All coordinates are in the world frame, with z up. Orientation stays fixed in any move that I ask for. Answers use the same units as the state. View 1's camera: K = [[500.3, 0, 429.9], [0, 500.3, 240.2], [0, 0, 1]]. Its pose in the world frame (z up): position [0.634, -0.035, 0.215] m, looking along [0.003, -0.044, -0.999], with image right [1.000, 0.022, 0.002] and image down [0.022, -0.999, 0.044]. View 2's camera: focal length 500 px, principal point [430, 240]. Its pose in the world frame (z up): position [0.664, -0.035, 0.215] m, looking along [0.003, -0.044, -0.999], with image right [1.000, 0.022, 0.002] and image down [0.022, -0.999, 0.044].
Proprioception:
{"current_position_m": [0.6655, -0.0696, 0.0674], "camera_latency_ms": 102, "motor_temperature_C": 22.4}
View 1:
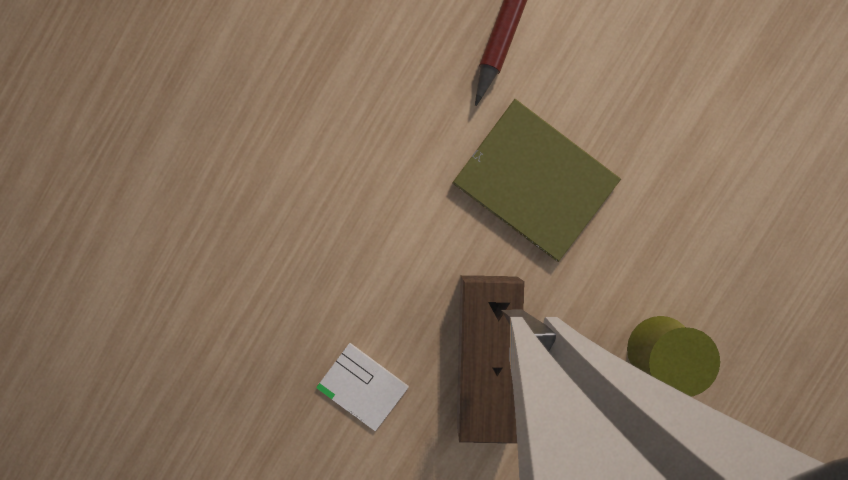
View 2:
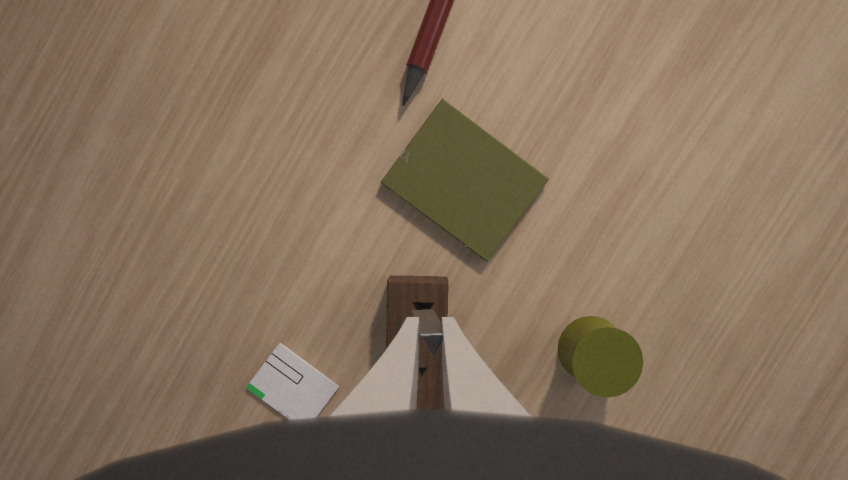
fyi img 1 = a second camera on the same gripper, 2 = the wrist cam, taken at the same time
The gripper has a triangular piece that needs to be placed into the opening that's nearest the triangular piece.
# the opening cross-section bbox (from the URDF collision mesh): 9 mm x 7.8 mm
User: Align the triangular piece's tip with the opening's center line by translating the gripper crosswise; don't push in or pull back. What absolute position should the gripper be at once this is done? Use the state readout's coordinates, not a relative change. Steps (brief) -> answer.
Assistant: Now at [0.6655, -0.0696, 0.0674]
Move by [-0.0002, -0.0027, 0.0000]
x: 0.6655 - 0.0002 = 0.6653
y: -0.0696 - 0.0027 = -0.0723
z: 0.0674 + 0.0000 = 0.0674
Final answer: [0.6653, -0.0723, 0.0674]

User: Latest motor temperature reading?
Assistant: 22.4 C
